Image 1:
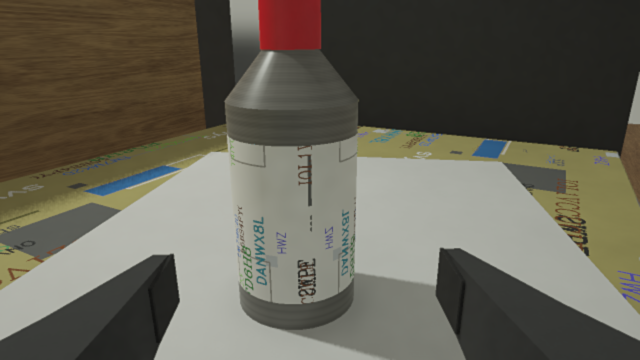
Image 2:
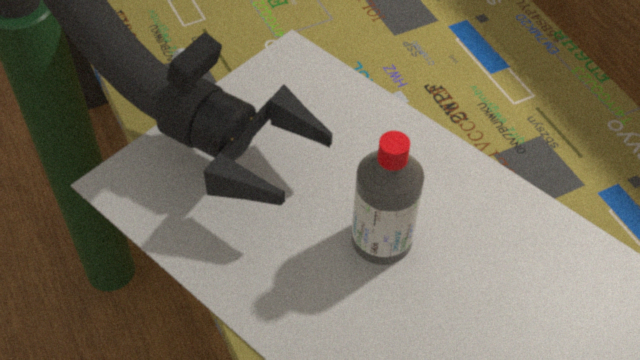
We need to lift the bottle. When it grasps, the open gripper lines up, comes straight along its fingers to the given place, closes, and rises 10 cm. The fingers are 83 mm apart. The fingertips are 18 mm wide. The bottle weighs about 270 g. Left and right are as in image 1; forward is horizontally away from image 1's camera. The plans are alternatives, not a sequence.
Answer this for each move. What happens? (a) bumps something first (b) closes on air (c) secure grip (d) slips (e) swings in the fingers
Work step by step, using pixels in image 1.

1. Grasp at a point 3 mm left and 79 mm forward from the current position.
Open fingertips: (222, 191) and (390, 188)
Their height above the table: 64 mm
Way in: clear.
The fingers overlap it by 24 mm from their tips.
Width at the pads: 59 mm
Once gripped, the pads press on it about 20° from head-on.
Weight: about 270 g
Center of mass: (294, 186)
The pads can hold that.
Answer: c

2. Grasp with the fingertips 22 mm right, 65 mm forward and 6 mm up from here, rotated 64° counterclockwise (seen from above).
Open fingertips: (323, 221) and (385, 164)
Their height above the table: 71 mm
Way in: clear.
Between the pads: nothing. They close 6 mm short of it.
Answer: b

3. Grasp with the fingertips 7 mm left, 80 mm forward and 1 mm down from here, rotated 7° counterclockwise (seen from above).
Open fingertips: (213, 197) and (379, 187)
Their height above the table: 63 mm
Way in: clear.
The fingers overlap it by 24 mm from their tips.
Width at the pads: 60 mm
Once gripped, the pads press on it about 15° from head-on.
Weight: about 270 g
Center of mass: (294, 186)
The pads can hold that.
Answer: c

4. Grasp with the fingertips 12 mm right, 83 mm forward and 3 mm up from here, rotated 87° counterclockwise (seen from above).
Open fingertips: (338, 214) and (335, 159)
Their height above the table: 67 mm
Way in: clear.
The fingers overlap it by 10 mm from their tips.
They meet a corner or a slope.
That's too steep for friction to hold.
Answer: d

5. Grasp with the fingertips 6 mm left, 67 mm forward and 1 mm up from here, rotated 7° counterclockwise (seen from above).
Open fingertips: (207, 203) and (384, 192)
Their height above the table: 65 mm
Way in: clear.
The fingers overlap it by 11 mm from their tips.
They meet a corner or a slope.
That's too steep for friction to hold.
Answer: d
